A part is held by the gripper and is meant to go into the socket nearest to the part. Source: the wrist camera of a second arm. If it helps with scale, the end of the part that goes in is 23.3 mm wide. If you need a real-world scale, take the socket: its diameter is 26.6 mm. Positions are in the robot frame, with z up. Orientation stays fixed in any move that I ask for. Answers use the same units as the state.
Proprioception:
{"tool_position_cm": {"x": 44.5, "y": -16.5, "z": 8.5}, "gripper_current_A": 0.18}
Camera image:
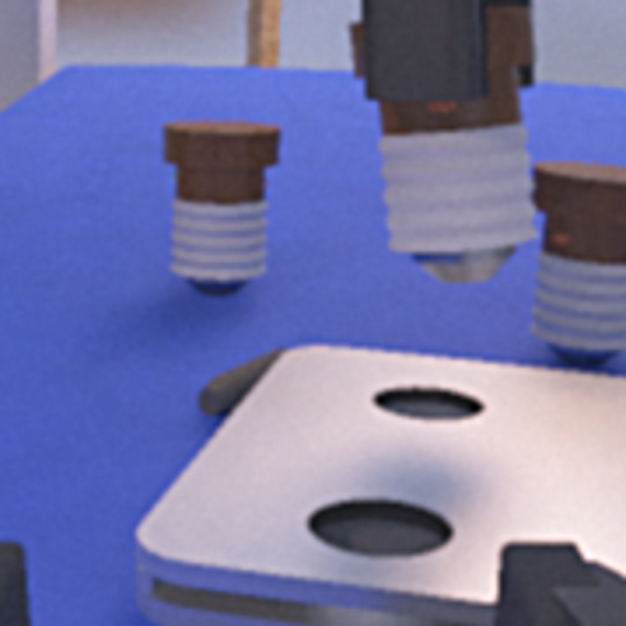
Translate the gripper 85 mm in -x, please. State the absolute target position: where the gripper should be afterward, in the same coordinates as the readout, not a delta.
{"x": 36.0, "y": -16.5, "z": 8.5}
